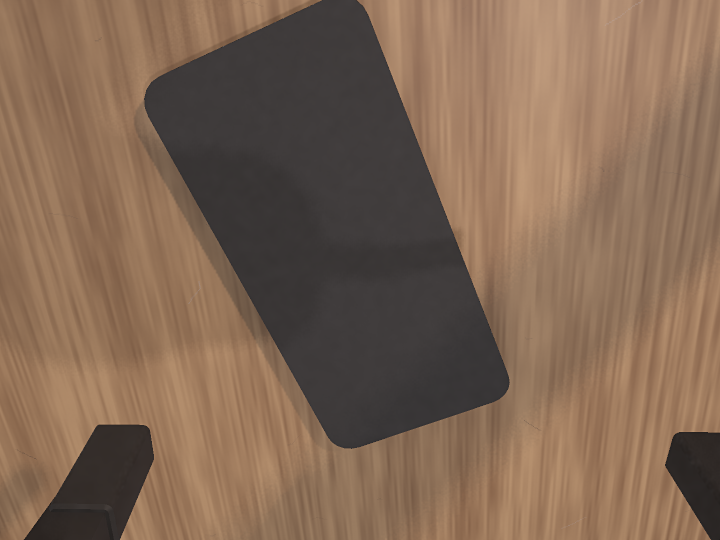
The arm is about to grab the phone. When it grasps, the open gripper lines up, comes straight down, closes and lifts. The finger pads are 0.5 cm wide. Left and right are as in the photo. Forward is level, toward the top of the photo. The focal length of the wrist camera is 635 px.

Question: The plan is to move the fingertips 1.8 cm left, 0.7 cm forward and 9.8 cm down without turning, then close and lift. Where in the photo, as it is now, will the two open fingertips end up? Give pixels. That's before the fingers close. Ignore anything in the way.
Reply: [185, 211] and [472, 215]

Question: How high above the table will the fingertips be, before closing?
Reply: 0.2 cm

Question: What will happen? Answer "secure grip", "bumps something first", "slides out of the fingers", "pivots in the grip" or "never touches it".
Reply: secure grip
